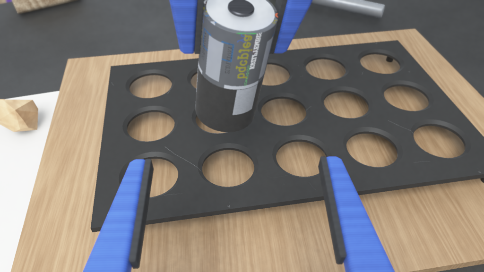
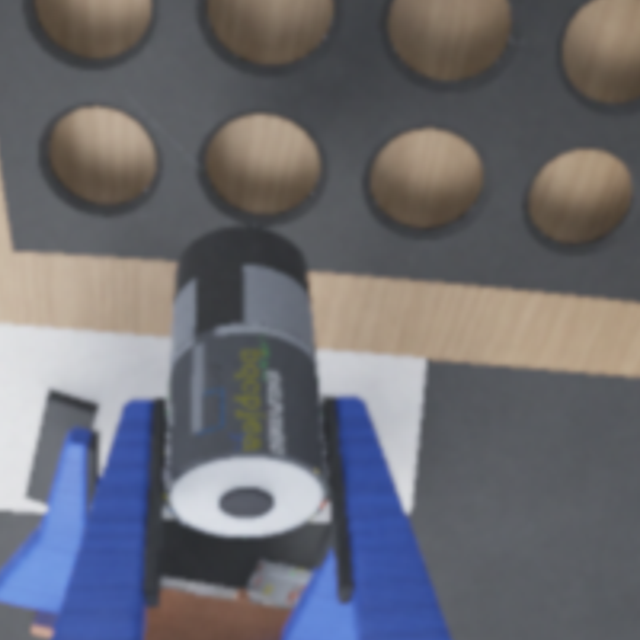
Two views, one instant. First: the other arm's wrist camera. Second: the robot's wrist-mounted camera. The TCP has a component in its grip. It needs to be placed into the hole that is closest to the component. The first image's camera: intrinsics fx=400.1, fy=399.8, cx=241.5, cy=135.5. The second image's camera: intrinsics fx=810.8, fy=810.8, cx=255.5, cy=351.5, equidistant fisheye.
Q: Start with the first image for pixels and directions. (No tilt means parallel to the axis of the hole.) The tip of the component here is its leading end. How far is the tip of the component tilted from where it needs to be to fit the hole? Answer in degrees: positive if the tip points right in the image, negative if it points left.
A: -8°

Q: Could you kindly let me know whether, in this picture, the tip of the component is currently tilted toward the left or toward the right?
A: The tip is tilted toward the left.

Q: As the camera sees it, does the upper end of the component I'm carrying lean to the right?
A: Yes

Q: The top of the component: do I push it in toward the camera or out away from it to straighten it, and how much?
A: Out away from the camera, 8 degrees

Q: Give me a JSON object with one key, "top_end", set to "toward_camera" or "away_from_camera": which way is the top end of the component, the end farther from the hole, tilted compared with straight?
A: {"top_end": "toward_camera"}

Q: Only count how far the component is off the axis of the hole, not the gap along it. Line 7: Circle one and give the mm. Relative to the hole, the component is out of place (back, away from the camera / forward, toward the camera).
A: Forward, toward the camera, 3.1 mm

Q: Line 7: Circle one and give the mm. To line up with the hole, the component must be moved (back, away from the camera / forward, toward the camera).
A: Back, away from the camera, 3.1 mm
